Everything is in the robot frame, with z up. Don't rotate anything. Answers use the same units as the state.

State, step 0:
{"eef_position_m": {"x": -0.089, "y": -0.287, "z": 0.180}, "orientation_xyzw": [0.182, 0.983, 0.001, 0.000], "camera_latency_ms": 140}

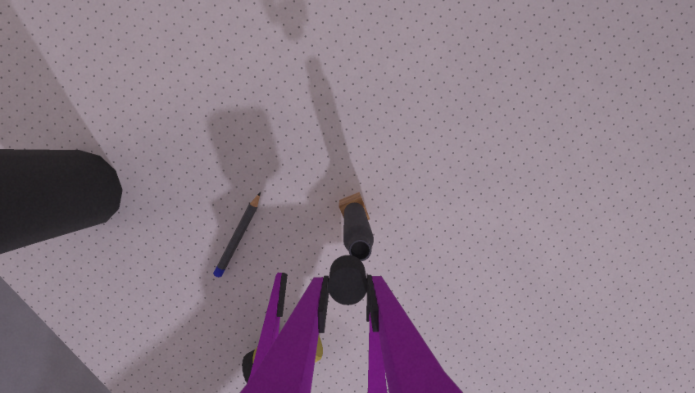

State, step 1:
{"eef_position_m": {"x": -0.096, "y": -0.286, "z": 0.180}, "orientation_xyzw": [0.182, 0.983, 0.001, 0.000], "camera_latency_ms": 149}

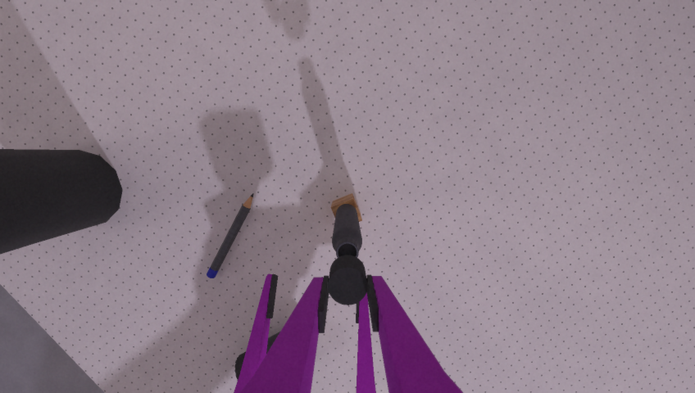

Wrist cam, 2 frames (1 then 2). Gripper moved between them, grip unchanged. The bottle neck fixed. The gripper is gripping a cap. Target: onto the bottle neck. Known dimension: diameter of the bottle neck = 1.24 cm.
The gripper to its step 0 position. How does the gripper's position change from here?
{"x": 0.007, "y": -0.001, "z": 0.000}
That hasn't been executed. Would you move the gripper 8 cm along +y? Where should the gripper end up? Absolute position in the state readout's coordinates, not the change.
{"x": -0.096, "y": -0.206, "z": 0.180}
